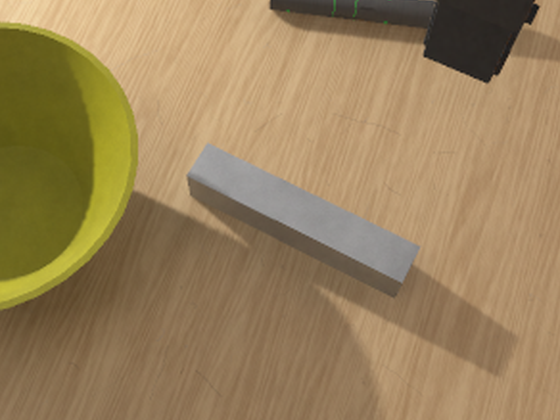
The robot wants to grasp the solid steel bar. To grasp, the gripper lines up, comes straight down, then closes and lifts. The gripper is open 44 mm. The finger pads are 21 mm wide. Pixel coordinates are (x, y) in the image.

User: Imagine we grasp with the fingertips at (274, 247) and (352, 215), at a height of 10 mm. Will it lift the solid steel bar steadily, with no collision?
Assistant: No.
